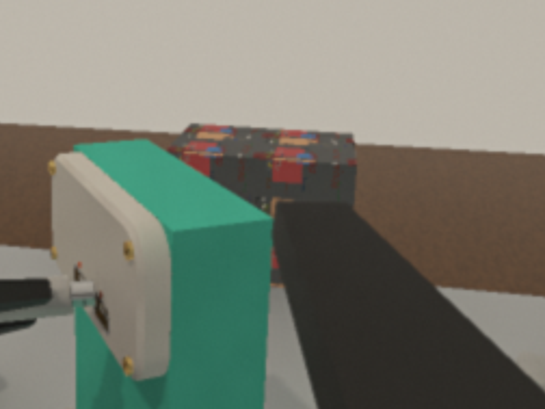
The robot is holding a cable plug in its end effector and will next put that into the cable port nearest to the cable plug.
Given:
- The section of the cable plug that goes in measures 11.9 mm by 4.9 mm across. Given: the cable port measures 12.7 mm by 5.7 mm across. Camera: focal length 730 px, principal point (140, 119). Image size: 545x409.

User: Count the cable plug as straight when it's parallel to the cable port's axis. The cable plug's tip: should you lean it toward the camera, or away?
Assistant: away

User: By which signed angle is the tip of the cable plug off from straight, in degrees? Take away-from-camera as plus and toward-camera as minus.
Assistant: -17°

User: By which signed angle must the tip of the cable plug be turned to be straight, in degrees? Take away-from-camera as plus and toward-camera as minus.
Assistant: +17°

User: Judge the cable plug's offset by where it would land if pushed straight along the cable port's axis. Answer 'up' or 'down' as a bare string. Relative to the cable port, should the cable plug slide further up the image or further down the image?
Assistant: down

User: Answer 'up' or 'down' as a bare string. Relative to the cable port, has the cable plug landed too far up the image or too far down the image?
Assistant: up
